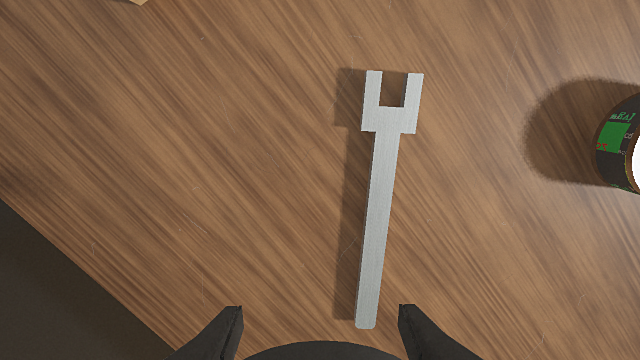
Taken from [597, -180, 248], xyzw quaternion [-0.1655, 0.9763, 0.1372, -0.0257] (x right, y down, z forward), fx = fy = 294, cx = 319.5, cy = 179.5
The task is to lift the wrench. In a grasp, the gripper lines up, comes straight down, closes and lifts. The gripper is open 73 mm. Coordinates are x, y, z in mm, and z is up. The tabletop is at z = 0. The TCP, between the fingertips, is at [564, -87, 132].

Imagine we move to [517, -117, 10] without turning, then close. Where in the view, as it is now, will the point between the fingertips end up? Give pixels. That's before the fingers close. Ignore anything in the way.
[382, 200]

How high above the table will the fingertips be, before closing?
10 mm

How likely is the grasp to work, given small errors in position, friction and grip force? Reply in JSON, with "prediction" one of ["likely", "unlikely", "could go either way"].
{"prediction": "could go either way"}
